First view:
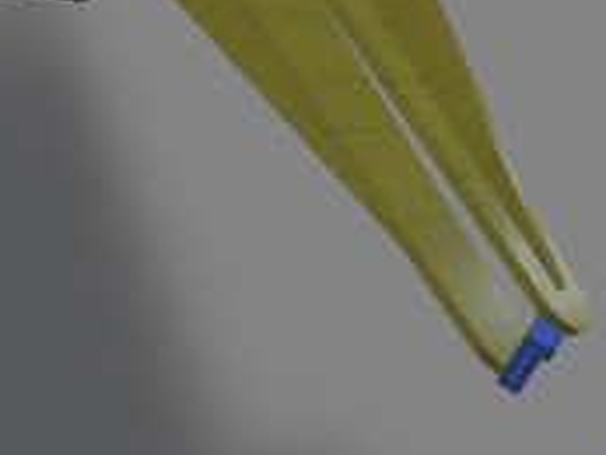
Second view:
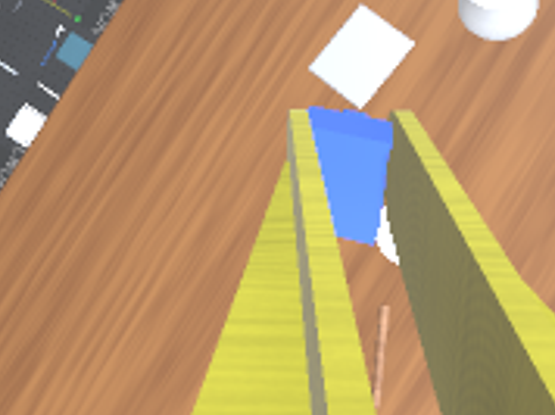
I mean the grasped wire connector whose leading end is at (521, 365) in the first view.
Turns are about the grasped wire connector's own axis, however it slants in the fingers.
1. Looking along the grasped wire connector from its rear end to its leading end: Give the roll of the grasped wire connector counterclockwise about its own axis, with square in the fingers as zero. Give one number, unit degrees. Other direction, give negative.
-20
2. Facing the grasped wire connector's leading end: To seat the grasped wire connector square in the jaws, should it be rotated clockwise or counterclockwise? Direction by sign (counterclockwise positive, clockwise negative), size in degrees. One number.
-20
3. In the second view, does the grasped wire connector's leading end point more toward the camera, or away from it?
away
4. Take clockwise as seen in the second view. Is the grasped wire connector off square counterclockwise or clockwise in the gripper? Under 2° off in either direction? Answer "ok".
clockwise
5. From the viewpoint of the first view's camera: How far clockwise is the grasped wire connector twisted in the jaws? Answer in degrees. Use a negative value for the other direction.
-20
